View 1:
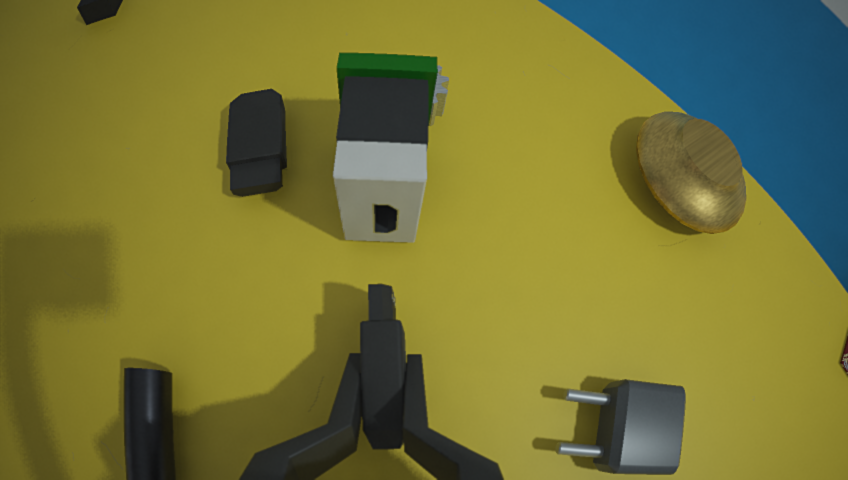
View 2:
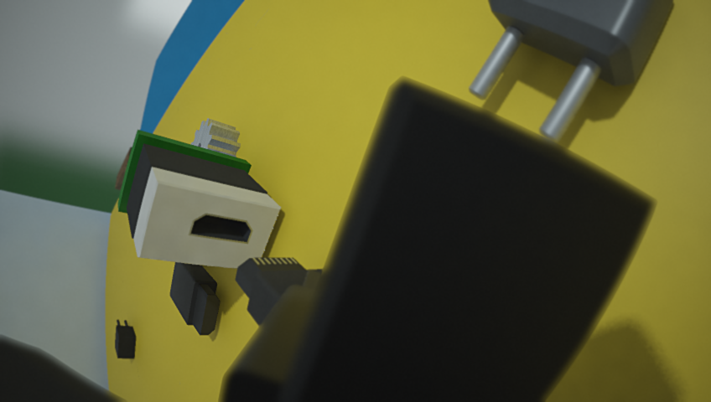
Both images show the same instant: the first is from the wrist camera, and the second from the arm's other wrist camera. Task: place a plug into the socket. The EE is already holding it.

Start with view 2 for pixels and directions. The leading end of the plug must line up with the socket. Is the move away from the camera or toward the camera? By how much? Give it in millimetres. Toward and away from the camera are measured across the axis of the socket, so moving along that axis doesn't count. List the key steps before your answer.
View 2: tip at x=269, y=267, socket at x=223, y=228
View 1: tip at x=382, y=292, socket at x=385, y=219
Let g be the gap along the axis, d the offset away from view 2's camera, and s the offset to the right in view 2
s ≈ 4.3 mm
In view 2 it looks 16.9 mm out along the axis: 0.55 g + 0.83 d - 0.03 s = 16.9
In view 1 it looks 23.5 mm out along the axis: 0.9 g + 0.33 d + 0.28 s = 23.5
Solving: g = 22.8 mm, d = 5.4 mm
So: 5.4 mm toward
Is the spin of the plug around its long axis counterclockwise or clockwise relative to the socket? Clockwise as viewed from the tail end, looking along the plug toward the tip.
Counterclockwise
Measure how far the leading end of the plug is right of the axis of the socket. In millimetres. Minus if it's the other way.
4.3
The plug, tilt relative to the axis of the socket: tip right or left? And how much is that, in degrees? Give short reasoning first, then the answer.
Tip at x=269, y=267
10 mm back along its center line: x=286, y=285
If it were straight, that would be at x=285, y=287
The difference has a component of 1.9 px right
At about 3.66 px/mm, that's 1.9 / 3.66 = 0.5 mm
Its tail end leans asin(0.5 / 10) = 3° that way, so its tip points left
So: 3° left
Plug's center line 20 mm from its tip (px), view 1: x=384, y=353
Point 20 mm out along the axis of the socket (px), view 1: x=383, y=277
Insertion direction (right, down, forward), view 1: [0.00, -0.92, 0.40]
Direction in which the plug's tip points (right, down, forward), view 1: [-0.05, -0.92, 0.38]
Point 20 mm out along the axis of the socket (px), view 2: x=245, y=260
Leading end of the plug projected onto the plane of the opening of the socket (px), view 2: x=240, y=231
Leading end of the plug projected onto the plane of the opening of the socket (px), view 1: x=385, y=228
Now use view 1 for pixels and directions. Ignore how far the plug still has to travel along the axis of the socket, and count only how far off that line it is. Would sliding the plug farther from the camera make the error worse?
Yes
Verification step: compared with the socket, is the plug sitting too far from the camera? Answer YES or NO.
YES
